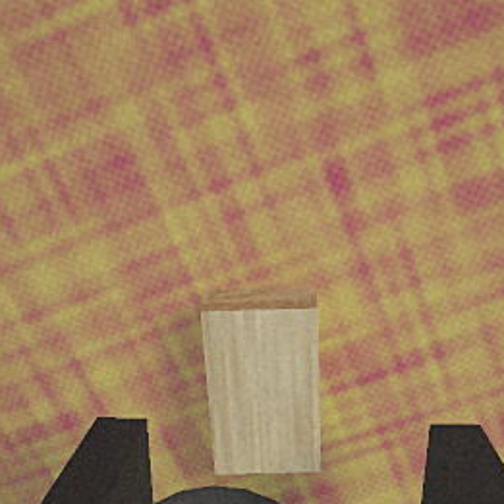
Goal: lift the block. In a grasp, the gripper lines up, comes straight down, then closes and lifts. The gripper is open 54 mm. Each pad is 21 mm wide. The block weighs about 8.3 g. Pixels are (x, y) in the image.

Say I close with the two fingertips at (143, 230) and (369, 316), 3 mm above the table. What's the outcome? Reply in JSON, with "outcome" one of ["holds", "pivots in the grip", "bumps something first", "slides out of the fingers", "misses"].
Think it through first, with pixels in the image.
Way in: clear.
The fingers overlap it by 11 mm from their tips.
They meet a corner or a slope.
That's too steep for friction to hold.
Answer: {"outcome": "slides out of the fingers"}
